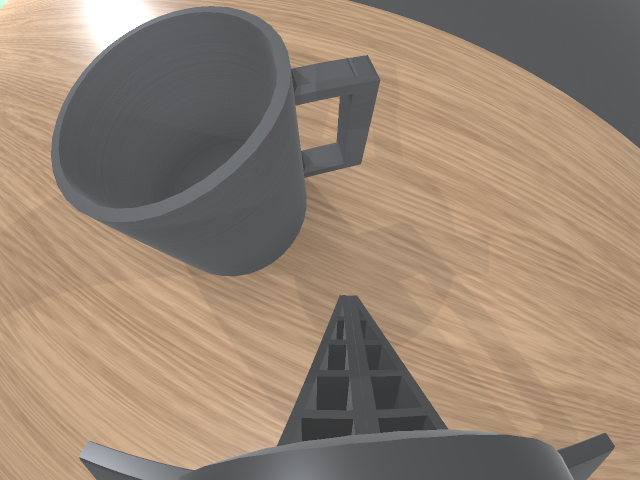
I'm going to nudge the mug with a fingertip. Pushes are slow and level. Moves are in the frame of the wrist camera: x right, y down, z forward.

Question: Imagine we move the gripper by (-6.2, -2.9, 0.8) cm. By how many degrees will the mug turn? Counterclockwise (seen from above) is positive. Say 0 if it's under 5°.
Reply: -28

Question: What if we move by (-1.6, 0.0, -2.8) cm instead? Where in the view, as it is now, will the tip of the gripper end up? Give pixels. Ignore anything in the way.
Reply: (305, 320)
